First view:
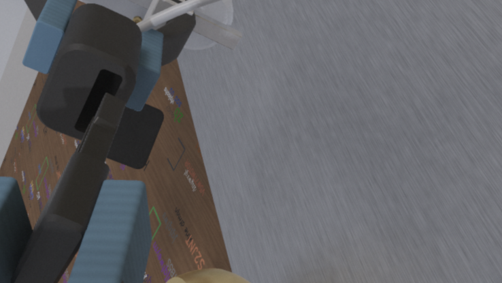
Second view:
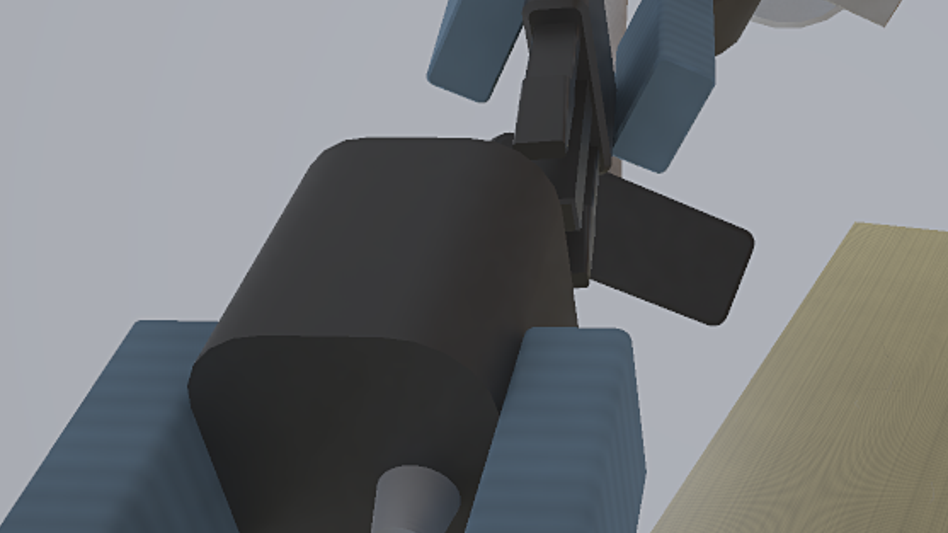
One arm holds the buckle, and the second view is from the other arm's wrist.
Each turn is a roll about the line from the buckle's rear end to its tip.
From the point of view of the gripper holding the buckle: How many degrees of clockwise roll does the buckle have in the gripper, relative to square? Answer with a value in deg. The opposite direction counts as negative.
30.8
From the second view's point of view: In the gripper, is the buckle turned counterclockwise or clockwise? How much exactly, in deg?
Counterclockwise, 30.8°
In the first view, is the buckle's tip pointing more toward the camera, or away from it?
Away
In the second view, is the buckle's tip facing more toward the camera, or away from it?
Toward
